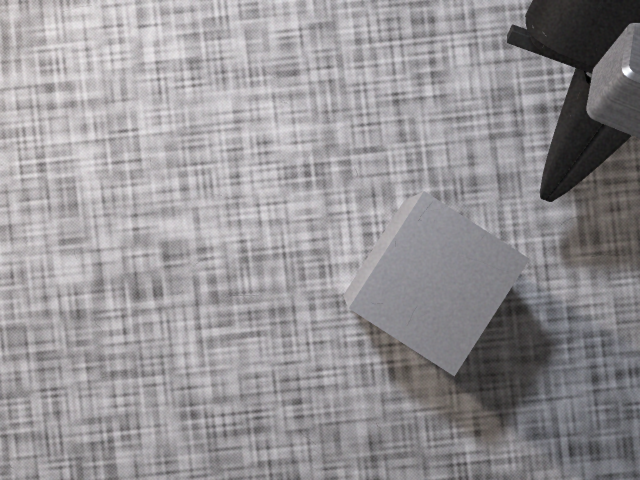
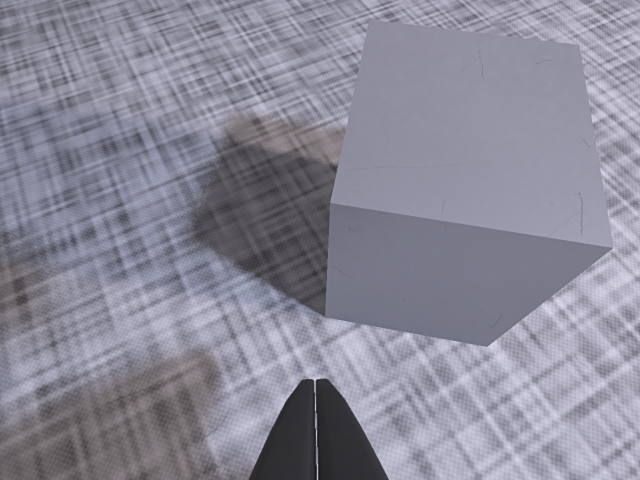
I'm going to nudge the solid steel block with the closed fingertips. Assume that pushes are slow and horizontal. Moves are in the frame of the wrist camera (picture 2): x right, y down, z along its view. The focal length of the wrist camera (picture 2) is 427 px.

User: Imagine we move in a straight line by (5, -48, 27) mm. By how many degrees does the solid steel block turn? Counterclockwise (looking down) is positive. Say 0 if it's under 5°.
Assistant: -22
